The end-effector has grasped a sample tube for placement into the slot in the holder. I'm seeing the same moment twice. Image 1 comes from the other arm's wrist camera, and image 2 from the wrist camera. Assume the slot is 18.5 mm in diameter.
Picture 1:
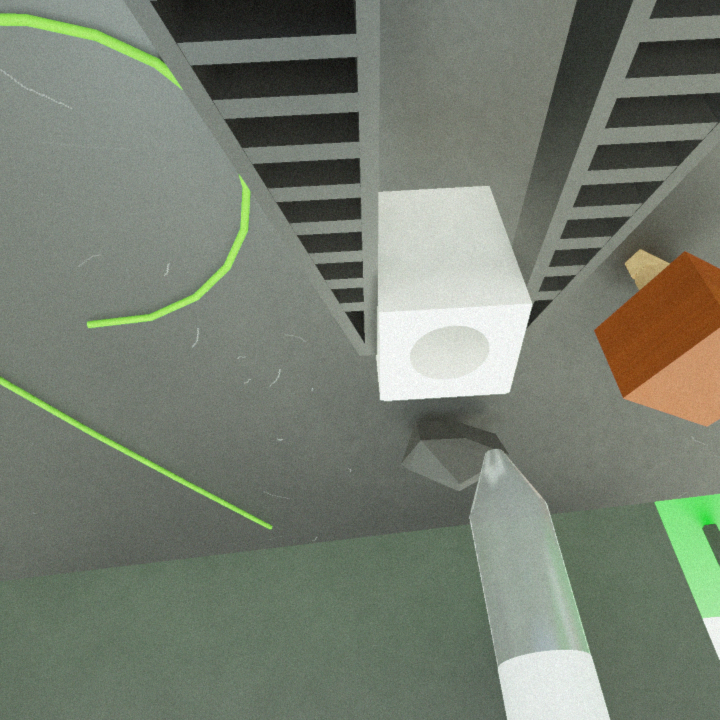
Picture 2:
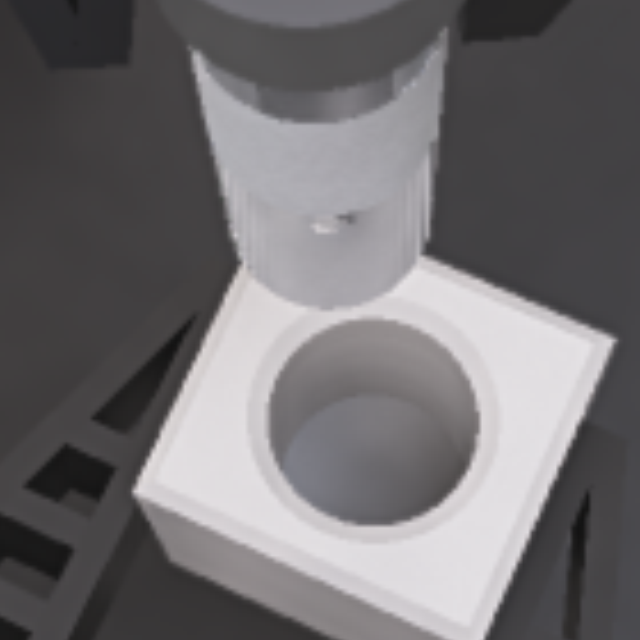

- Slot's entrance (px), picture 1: (450, 359)
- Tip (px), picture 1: (494, 453)
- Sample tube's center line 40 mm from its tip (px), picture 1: (542, 655)
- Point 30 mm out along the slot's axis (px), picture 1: (474, 473)
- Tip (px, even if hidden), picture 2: (332, 255)
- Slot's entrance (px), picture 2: (372, 417)
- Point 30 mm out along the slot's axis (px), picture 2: (371, 345)
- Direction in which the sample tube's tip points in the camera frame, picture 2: [0.13, 0.29, 0.95]
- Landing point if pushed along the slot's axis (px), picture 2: (336, 313)
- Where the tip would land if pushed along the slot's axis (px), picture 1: (475, 377)
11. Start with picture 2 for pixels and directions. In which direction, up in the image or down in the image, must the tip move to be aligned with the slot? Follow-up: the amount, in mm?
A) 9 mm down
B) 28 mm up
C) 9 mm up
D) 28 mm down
A
